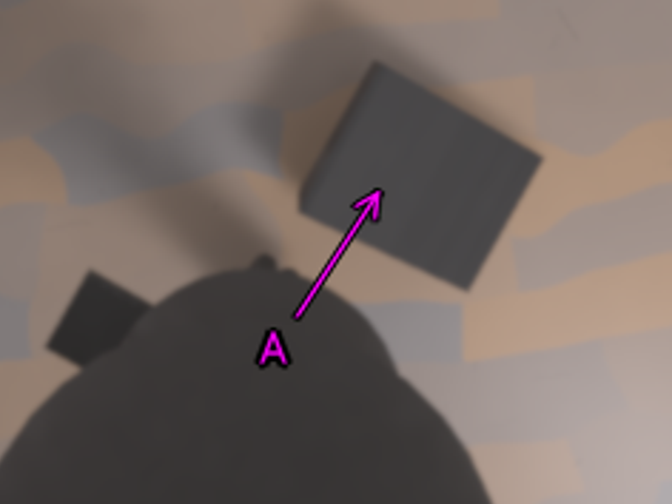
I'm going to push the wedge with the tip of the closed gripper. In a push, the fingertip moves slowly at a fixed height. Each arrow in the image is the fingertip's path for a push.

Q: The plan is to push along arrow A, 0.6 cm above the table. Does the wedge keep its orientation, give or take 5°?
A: Yes
